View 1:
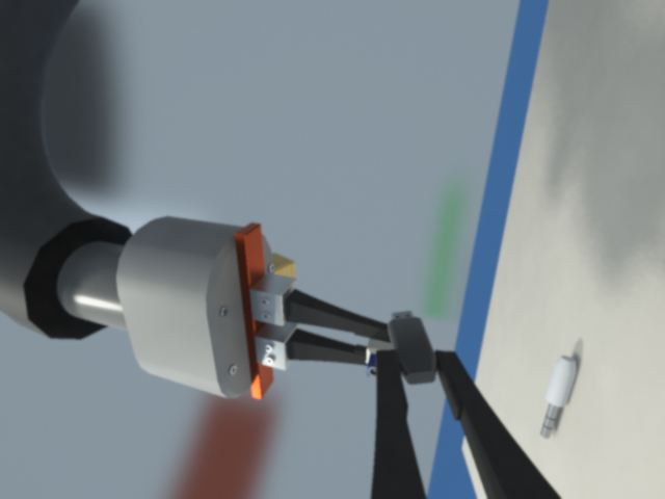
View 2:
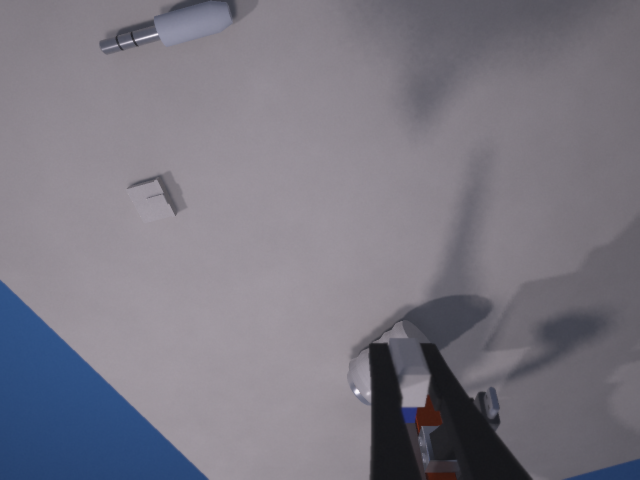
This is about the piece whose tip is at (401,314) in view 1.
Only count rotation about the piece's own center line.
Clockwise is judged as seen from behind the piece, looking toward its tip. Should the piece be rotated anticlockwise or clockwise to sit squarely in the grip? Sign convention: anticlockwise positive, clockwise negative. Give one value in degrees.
-9

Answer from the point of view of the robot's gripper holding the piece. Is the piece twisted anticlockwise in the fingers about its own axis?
yes

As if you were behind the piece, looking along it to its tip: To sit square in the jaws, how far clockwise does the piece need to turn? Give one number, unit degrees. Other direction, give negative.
9

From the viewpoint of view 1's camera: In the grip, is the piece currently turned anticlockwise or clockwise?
anticlockwise

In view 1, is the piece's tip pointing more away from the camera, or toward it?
away
